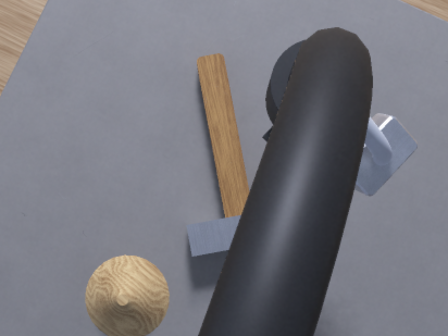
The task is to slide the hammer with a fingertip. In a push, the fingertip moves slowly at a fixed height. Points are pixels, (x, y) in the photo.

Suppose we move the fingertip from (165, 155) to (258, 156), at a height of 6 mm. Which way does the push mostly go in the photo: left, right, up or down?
right

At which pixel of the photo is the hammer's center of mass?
(236, 224)

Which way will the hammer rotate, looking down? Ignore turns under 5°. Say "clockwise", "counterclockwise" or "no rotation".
clockwise
